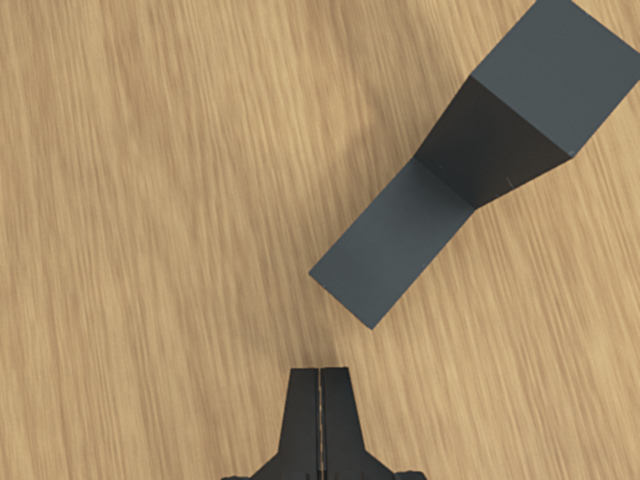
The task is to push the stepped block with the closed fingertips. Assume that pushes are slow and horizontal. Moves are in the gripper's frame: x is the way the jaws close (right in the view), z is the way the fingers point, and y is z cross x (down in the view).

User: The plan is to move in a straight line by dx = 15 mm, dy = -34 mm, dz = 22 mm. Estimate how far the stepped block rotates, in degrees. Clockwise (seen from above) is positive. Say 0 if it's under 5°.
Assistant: 7

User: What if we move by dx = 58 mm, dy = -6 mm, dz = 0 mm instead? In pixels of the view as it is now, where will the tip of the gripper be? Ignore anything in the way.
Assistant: [493, 359]

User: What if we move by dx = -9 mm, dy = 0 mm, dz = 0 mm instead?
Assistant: [293, 379]

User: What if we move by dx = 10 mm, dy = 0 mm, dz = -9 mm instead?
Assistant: [351, 398]
